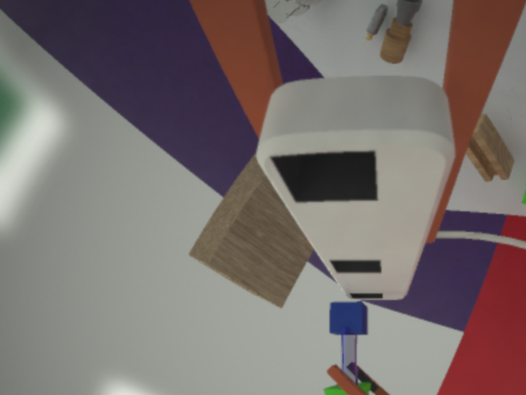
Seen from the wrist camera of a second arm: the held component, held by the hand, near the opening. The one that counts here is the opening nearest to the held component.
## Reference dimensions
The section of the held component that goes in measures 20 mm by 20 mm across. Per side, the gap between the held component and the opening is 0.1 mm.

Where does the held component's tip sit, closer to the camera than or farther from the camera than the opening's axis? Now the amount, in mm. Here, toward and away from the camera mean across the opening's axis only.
Can't tell exactly from this view: probably between 8 mm closer and 11 mm farther. I'd look again from closer, or from another side.
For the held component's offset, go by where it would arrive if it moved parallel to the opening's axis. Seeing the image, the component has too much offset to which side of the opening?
The left
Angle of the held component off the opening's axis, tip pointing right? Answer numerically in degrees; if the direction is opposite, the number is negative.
-1
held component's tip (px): x=349, y=304
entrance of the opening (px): x=366, y=296
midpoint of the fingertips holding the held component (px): x=341, y=365
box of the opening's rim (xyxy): [349, 293, 382, 298]
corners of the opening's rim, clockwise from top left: x=349, y=293, x=382, y=293, x=382, y=298, x=352, y=298
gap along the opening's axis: 6 mm
